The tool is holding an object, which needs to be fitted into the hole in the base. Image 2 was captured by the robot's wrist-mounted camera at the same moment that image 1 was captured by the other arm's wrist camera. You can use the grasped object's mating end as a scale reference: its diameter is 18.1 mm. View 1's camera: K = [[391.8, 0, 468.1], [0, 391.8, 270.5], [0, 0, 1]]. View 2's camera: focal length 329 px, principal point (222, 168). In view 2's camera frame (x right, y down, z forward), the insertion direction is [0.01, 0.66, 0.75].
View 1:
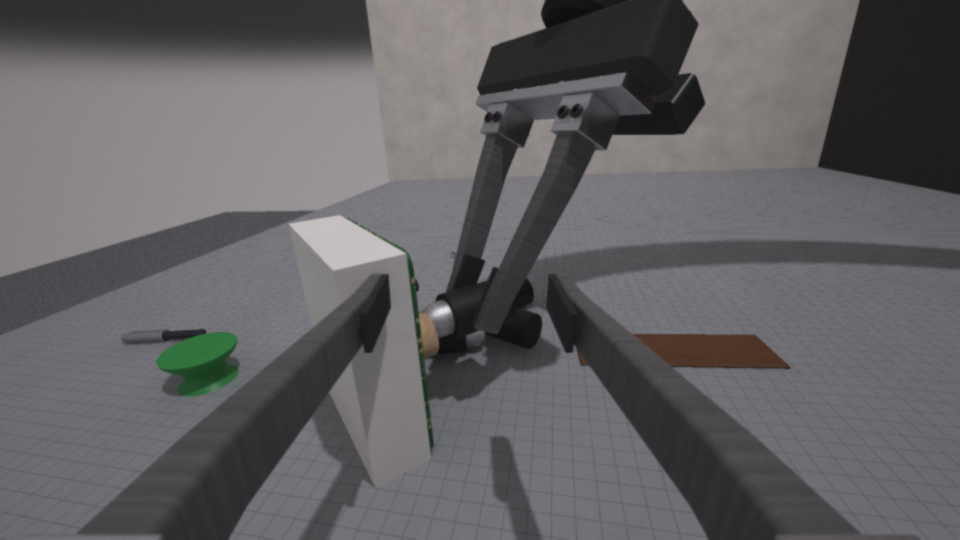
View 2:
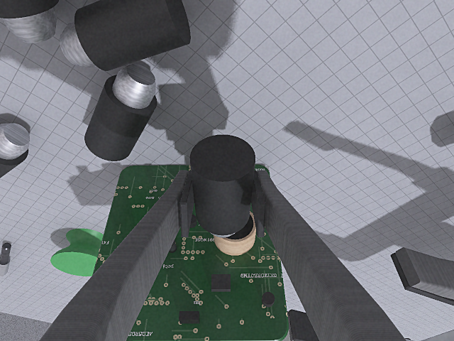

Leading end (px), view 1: (424, 323)
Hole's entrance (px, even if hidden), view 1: (428, 333)
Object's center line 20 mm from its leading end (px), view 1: (459, 312)
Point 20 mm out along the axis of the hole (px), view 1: (463, 321)
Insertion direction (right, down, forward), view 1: [-0.84, 0.24, -0.48]
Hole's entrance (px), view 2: (234, 222)
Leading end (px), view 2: (222, 225)
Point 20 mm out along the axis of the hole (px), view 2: (235, 198)
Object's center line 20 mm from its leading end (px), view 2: (222, 201)
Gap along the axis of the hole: 1.1 mm
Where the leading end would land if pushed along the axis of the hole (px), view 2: (222, 227)
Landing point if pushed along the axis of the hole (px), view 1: (422, 324)
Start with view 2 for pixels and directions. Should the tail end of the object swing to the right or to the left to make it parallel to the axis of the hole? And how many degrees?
0.8° left
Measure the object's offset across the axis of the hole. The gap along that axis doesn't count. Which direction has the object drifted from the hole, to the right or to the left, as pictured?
It has drifted to the left.
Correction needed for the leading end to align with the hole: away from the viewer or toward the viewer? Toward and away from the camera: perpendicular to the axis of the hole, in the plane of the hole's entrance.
Away
